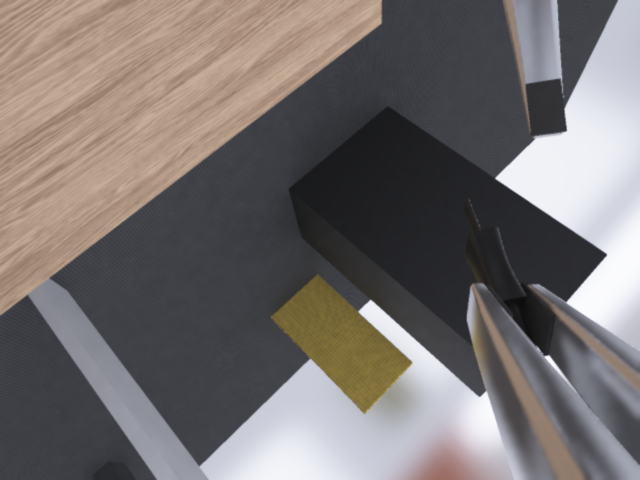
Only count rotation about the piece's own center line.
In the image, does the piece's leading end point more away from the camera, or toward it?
Away
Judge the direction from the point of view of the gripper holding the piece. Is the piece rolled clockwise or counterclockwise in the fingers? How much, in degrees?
10° counterclockwise
